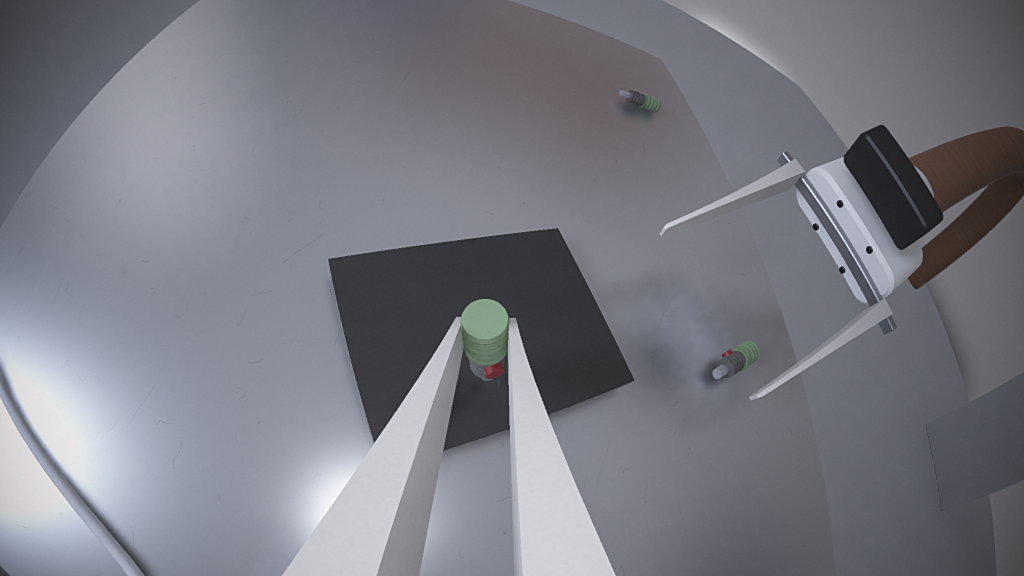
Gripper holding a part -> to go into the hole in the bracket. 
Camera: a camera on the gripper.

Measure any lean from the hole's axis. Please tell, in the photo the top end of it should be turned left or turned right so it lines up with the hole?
right

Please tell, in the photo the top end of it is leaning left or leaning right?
left

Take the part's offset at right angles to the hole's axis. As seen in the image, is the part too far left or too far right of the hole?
Too far left

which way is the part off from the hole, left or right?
left

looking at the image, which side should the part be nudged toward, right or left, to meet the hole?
right
